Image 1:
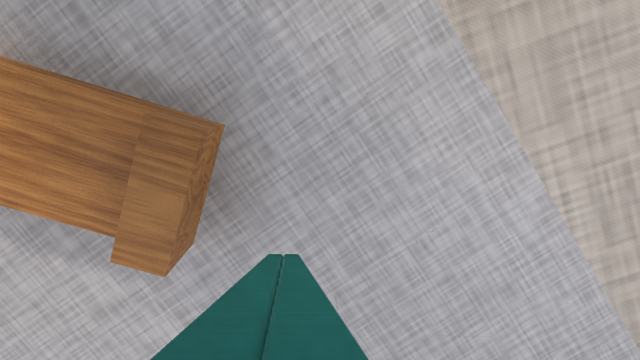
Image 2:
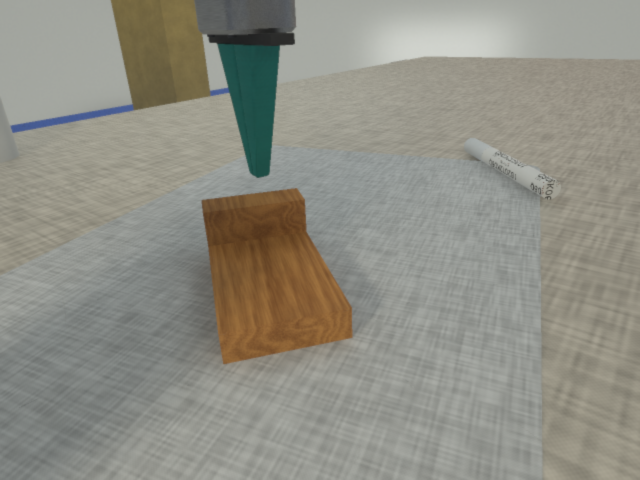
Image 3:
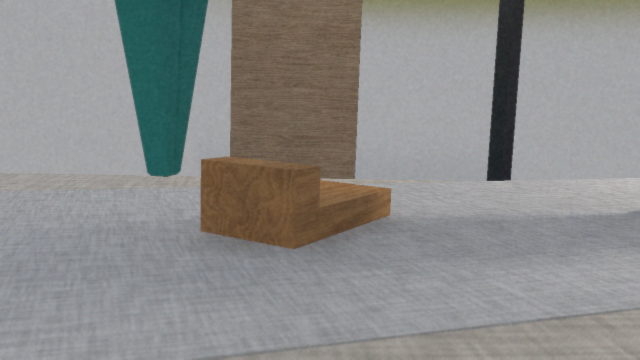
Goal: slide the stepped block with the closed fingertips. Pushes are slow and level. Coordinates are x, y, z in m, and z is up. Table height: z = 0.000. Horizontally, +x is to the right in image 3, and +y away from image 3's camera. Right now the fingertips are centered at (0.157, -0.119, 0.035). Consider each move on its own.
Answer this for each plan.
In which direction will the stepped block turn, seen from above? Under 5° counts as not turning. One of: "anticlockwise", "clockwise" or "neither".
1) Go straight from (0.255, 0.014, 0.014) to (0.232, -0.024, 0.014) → neither
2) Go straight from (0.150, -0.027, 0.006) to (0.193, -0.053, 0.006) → anticlockwise
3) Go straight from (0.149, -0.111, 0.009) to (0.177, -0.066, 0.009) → clockwise
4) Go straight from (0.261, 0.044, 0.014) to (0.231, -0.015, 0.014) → neither
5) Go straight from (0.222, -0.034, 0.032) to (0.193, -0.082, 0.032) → neither
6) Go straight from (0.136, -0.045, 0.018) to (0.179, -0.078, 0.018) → anticlockwise
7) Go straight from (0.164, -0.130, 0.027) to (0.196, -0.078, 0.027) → neither
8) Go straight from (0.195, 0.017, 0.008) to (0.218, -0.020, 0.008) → clockwise
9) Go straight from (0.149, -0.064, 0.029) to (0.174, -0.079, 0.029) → anticlockwise
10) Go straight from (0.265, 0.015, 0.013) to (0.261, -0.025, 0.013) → clockwise
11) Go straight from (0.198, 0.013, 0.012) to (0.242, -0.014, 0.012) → clockwise
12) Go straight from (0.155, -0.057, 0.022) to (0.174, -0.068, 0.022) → anticlockwise
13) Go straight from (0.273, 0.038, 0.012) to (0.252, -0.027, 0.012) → clockwise
